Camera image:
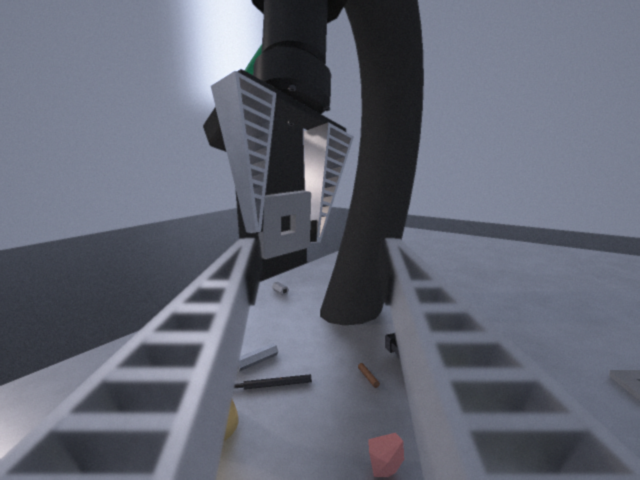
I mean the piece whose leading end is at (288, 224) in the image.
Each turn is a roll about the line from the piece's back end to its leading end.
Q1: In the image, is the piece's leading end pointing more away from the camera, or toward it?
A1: toward

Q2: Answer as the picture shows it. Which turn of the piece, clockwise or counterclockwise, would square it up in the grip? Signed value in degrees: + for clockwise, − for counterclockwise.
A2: 18

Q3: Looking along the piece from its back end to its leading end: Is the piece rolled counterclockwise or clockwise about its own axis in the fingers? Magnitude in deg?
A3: clockwise, 18°

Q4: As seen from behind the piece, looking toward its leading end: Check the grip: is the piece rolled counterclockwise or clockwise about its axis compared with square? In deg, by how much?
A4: clockwise, 18°

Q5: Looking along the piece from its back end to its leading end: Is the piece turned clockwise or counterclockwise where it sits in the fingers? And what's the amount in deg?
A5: clockwise, 18°
